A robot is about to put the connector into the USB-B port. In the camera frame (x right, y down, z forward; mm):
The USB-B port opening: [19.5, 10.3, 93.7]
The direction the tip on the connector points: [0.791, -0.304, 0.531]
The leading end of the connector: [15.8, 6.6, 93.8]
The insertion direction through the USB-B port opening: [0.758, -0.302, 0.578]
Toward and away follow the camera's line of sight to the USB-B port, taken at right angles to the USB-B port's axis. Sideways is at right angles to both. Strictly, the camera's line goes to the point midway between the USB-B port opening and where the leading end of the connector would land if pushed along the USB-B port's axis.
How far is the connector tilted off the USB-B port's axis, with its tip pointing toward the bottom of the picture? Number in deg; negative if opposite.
1

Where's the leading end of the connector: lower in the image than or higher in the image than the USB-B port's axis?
higher

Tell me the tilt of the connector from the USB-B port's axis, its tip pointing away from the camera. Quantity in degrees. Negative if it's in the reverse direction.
-3
